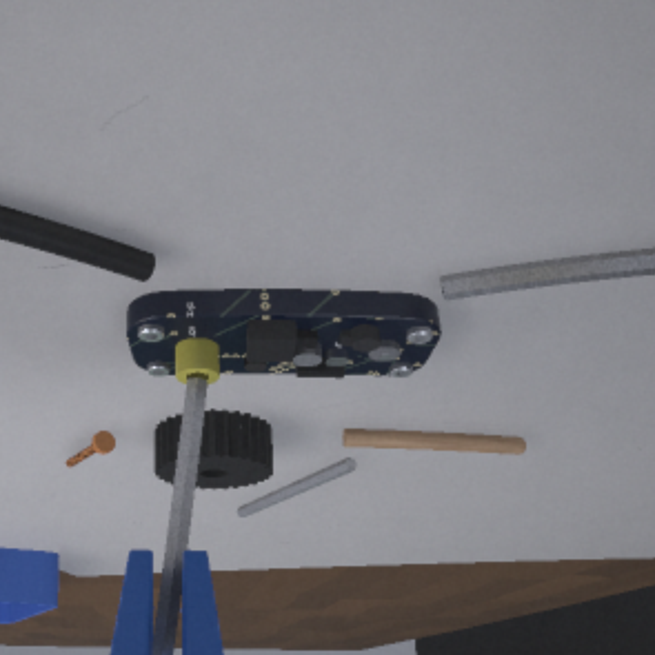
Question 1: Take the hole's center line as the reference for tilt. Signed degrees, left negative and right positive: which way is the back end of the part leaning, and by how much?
-7°

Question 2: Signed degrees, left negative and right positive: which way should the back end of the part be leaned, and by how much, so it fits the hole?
+7°
